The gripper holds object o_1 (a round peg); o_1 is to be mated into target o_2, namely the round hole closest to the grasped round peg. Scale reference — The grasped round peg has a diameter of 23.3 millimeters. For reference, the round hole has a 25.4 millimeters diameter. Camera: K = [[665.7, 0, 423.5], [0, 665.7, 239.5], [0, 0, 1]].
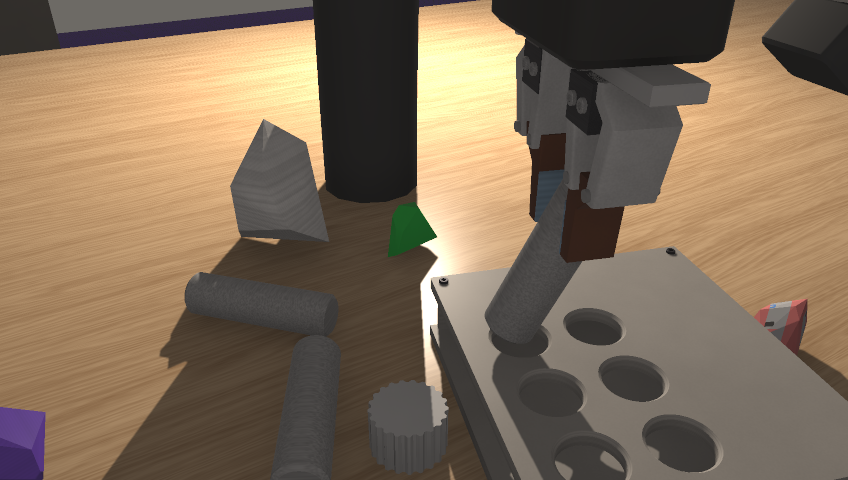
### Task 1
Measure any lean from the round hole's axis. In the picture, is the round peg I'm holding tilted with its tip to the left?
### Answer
Yes
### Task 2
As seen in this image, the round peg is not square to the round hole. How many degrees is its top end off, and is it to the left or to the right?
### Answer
22 degrees, to the right
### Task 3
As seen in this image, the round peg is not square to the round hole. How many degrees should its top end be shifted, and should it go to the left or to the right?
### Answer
22 degrees, to the left
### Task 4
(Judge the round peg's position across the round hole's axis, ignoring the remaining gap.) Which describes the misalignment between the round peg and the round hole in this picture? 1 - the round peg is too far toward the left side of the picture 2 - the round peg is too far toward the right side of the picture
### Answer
1
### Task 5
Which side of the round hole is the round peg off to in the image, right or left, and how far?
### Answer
Left, 6.1 mm
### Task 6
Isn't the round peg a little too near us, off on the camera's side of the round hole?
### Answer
Yes
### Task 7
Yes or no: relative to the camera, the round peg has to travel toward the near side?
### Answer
No
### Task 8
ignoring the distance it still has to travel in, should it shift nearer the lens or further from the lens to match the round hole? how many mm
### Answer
further from the lens, 2.6 mm
